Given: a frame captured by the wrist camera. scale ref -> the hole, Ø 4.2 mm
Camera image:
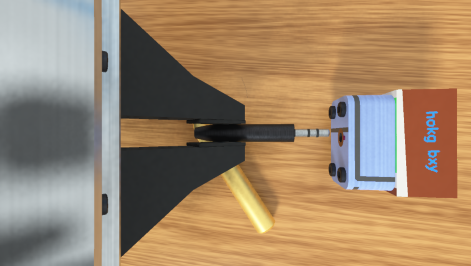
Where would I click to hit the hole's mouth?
[340, 137]

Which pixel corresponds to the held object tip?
[328, 133]

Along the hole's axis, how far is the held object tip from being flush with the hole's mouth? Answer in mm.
6.2 mm

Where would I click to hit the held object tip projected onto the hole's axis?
[325, 137]

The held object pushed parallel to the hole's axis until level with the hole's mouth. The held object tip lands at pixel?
[344, 133]

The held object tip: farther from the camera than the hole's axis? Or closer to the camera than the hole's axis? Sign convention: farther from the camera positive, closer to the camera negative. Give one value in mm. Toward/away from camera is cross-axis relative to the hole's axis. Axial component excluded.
-5.4

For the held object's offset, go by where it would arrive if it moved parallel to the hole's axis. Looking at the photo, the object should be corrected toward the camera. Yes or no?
No

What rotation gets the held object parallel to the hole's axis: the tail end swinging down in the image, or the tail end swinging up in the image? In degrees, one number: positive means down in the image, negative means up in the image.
0
